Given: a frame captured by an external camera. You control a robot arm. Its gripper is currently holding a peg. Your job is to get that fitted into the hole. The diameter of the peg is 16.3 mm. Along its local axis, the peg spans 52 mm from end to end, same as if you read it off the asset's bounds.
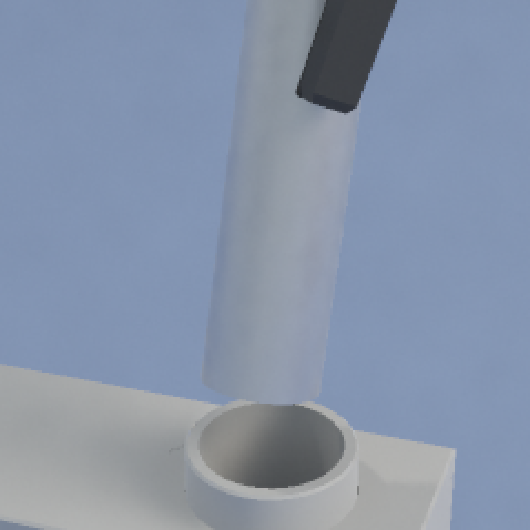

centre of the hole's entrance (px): [271, 443]
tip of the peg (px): [260, 384]
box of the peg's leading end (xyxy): [200, 365, 319, 404]
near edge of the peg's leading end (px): [262, 403]
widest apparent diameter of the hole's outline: 146 px
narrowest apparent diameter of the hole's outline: 86 px
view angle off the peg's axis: 72.6 degrees
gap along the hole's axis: 10.2 mm
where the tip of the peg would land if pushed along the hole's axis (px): [260, 445]
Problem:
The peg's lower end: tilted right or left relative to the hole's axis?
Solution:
left
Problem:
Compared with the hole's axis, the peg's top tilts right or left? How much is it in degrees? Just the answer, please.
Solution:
7.5 degrees right
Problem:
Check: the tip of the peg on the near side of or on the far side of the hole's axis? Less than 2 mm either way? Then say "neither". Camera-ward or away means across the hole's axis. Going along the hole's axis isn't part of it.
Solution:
neither
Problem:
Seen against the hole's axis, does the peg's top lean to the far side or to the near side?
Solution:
far side
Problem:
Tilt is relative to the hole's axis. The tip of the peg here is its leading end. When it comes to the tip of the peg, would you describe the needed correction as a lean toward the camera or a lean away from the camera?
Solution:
Away
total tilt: 18.0 degrees
